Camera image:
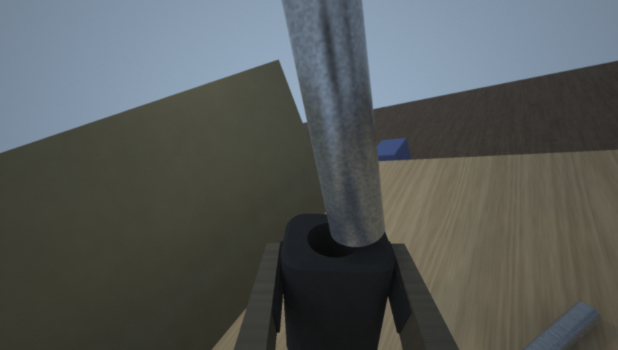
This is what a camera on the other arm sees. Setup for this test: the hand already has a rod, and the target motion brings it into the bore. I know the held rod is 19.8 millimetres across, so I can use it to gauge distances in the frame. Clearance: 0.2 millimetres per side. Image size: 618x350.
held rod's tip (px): x=357, y=232
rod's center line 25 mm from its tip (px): x=348, y=171
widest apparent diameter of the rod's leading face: 43 px
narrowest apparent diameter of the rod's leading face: 27 px
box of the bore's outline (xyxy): [307, 222, 360, 257]
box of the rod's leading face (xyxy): [336, 220, 379, 247]
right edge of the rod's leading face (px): x=379, y=231
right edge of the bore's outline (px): x=360, y=241
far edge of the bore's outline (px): x=335, y=223
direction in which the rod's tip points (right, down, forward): [0.20, 0.90, 0.40]
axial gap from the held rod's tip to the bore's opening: 4.2 mm
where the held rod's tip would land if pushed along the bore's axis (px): x=356, y=241
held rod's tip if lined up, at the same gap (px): x=333, y=229
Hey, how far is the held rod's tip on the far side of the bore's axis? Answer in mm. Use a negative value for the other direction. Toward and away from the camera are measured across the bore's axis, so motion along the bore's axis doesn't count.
-0.1
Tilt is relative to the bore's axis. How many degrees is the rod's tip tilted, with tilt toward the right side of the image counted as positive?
11.9°
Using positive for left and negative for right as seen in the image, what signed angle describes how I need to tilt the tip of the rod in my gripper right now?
11.9°
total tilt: 11.9 degrees
